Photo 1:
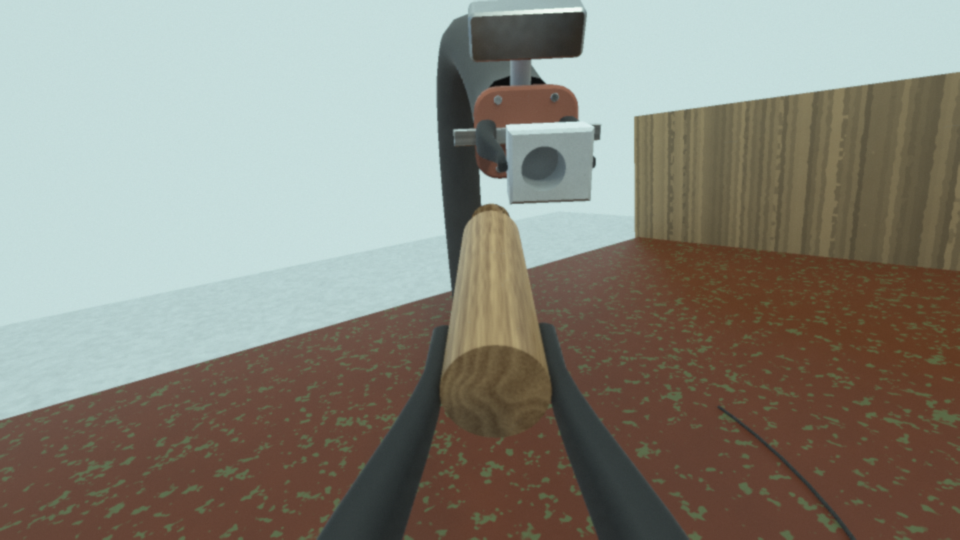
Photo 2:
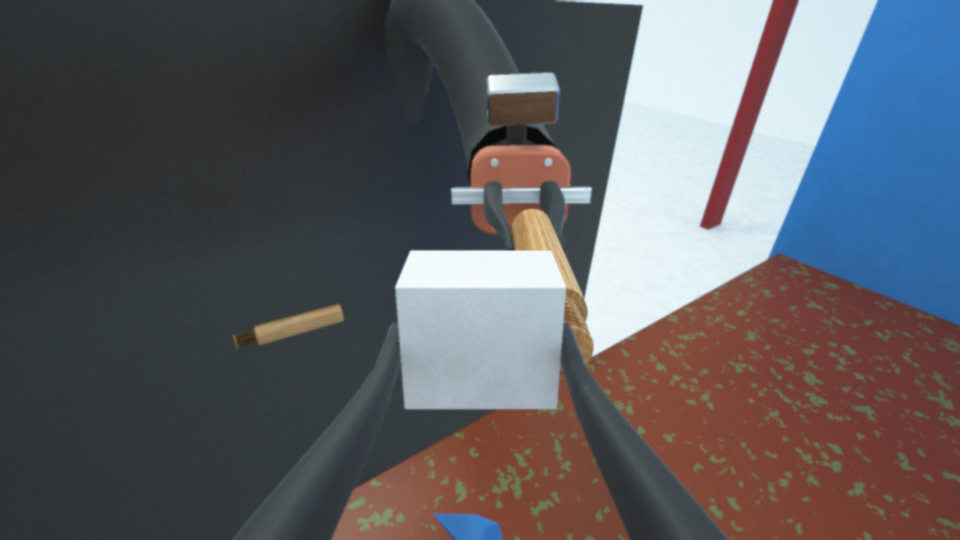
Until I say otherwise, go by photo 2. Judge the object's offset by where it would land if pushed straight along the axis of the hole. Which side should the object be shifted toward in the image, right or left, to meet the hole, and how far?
Left, 17.0 mm
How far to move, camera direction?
22.6 mm toward the camera.
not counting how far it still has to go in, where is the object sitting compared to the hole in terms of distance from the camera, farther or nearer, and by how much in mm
farther, 22.6 mm
